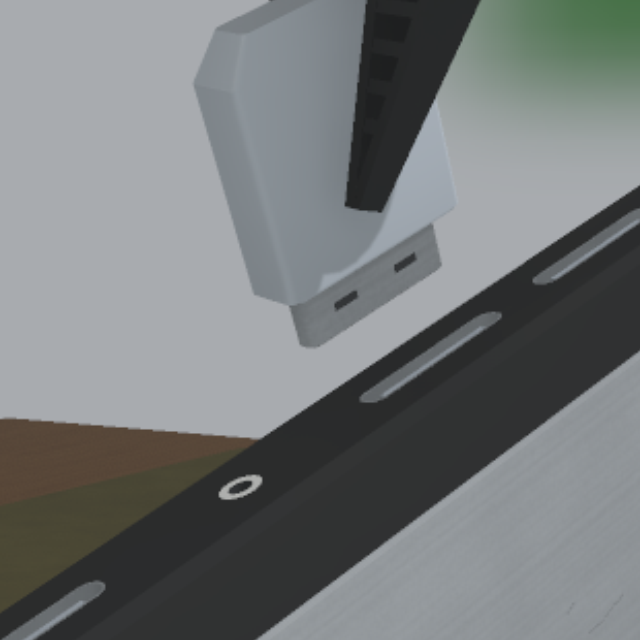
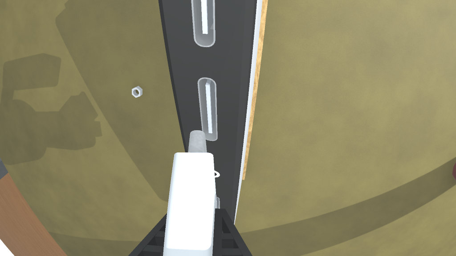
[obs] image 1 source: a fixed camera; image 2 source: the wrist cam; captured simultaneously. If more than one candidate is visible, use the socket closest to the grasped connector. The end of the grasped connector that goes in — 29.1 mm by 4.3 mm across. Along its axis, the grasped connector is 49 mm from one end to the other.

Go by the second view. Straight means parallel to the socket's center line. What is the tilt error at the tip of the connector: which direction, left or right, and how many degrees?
Left, 10°

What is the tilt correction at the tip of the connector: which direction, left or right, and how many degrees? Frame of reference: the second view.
Right, 10°

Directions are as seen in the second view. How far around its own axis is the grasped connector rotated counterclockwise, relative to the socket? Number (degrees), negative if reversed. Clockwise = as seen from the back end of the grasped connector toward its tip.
0

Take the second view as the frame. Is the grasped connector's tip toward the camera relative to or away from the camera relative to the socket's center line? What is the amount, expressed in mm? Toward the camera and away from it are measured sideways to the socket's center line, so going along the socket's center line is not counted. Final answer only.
Away, 7.2 mm

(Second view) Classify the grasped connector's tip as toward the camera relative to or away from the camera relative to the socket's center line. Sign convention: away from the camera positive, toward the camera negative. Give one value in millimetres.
7.2
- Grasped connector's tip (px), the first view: [372, 304]
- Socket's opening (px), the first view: [432, 356]
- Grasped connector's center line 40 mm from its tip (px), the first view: [312, 60]
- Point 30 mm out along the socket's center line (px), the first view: [370, 184]
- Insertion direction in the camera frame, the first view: [0.30, 0.86, 0.41]
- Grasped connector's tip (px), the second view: [201, 158]
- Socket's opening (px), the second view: [208, 113]
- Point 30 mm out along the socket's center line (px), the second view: [184, 194]
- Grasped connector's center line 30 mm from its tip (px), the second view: [196, 250]
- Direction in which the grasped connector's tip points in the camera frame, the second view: [-0.01, -0.77, 0.64]
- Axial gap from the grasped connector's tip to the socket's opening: 13.2 mm
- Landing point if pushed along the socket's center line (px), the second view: [209, 127]
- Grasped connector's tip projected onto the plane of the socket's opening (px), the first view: [400, 378]

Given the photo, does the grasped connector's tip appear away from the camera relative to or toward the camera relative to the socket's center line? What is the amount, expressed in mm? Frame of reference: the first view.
Toward, 4.3 mm

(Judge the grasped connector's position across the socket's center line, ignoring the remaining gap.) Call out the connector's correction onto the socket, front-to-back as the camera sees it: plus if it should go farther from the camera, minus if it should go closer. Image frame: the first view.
+4.3 mm
